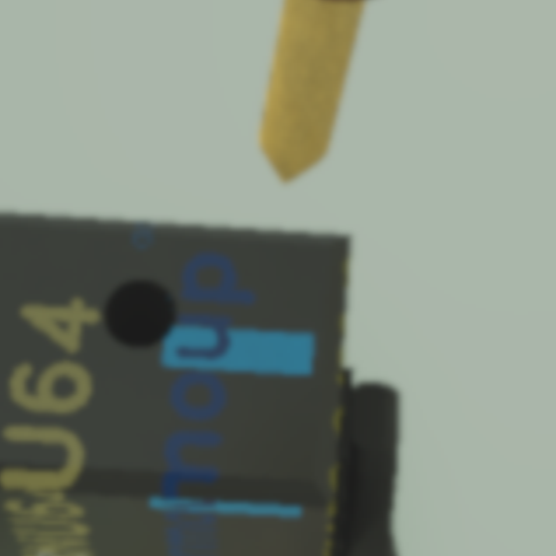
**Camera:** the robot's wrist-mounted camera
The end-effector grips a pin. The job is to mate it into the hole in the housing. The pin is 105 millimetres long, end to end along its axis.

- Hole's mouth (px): x=140, y=313
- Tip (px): x=285, y=179
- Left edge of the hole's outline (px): x=103, y=315
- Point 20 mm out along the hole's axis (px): x=130, y=229
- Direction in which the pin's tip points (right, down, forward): [-0.16, 0.44, 0.88]
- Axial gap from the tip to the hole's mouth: 30 mm
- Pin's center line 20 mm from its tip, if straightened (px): x=288, y=69
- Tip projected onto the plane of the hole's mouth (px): x=281, y=312
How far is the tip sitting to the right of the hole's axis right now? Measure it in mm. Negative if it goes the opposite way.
12
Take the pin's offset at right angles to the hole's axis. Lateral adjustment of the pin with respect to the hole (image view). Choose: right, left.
Left
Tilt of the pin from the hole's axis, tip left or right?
Left
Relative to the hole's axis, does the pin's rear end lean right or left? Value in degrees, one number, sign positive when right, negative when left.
4
